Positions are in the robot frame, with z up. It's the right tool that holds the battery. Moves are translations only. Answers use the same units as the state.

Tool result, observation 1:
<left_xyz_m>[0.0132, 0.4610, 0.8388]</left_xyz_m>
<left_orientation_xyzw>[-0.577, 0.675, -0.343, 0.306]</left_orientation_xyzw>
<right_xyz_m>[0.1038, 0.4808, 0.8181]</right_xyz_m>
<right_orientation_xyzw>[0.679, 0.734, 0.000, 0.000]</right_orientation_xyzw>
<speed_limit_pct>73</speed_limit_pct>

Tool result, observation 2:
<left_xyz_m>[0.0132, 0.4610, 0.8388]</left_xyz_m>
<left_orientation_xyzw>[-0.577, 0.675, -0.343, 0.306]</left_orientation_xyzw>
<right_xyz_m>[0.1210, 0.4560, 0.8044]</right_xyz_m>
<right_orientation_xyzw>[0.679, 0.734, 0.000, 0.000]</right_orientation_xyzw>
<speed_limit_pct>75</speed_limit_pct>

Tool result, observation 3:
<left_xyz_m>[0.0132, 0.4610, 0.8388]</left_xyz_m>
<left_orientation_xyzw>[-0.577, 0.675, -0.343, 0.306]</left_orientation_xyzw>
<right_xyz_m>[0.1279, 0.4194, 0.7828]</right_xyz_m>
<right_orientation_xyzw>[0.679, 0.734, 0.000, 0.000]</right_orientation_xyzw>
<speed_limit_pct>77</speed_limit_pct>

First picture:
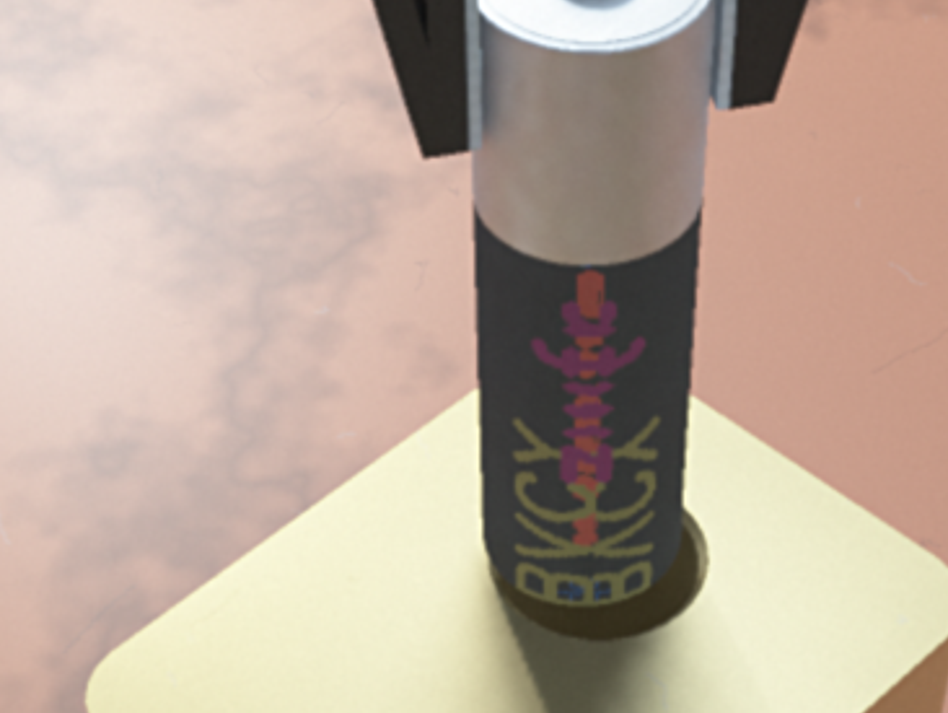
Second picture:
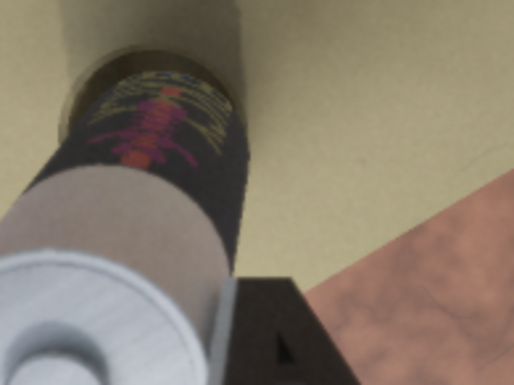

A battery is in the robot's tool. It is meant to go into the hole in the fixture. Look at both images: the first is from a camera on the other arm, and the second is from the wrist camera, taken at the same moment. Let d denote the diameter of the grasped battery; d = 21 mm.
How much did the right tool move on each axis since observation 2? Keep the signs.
[0.0069, -0.0366, -0.0216]
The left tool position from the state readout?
[0.0132, 0.4610, 0.8388]
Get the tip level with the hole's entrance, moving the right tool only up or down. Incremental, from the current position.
[0.0000, 0.0000, -0.0022]
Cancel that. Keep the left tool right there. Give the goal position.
[0.0132, 0.4610, 0.8388]
